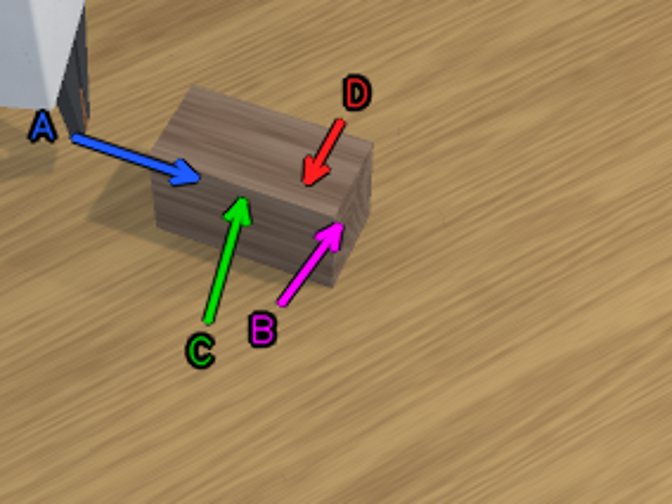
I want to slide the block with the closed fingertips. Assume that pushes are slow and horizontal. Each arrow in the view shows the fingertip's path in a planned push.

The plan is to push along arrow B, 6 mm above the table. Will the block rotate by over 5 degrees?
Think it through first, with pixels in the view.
The push goes from [281, 302] to [337, 227].
In the view, it goes mostly up.
The center of mass is at [262, 186]. Projected to the push's height, it's at [263, 212].
The push's line passes right of the center of mass.
Pushing up, right of the center of mass, turns it counterclockwise.
Answer: Yes.
